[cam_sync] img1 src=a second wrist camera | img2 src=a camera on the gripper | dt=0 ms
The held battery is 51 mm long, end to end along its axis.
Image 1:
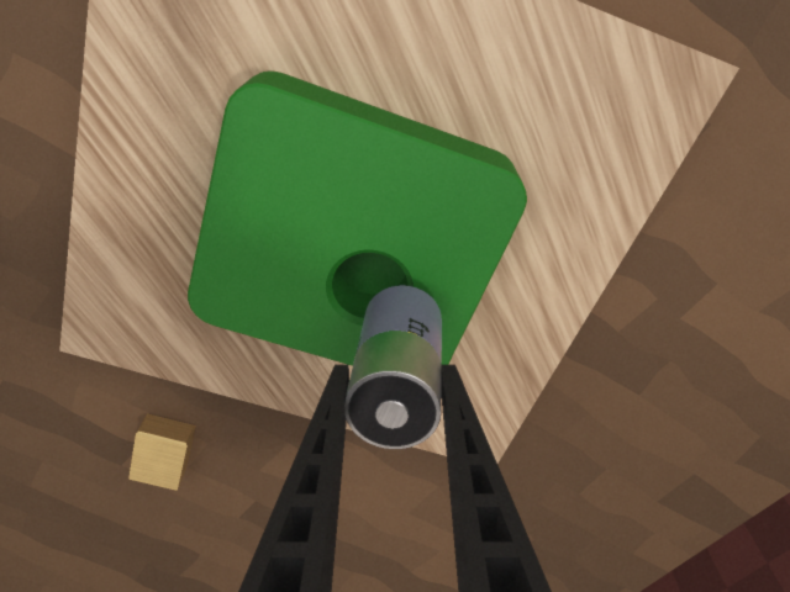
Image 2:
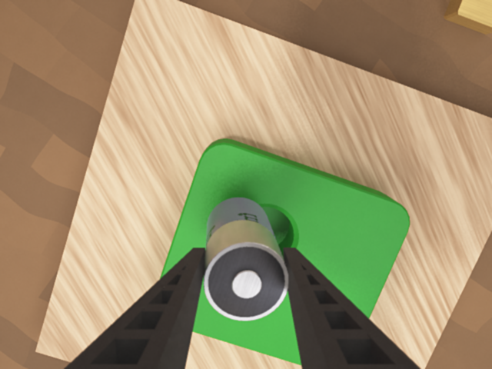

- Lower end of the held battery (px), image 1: (403, 319)
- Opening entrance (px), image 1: (369, 289)
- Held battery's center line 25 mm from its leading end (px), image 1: (398, 360)
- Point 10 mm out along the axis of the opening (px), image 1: (368, 304)
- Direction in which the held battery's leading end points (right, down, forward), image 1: [0.07, -0.46, 0.89]
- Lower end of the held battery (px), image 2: (237, 227)
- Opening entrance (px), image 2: (264, 237)
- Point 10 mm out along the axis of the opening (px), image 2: (265, 244)
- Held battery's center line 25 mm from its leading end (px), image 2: (241, 250)
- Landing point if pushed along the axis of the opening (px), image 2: (237, 221)
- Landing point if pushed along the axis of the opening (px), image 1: (403, 307)

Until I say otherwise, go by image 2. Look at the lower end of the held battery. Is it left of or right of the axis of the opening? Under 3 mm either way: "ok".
Left

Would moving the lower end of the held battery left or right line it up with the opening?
Right

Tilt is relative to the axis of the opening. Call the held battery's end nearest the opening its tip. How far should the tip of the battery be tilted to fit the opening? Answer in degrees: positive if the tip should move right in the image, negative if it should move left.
+3°

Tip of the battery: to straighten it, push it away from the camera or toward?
Away

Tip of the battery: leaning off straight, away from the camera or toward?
Toward

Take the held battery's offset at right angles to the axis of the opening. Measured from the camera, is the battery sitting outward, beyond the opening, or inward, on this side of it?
Inward

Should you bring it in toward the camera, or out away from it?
Out away from it
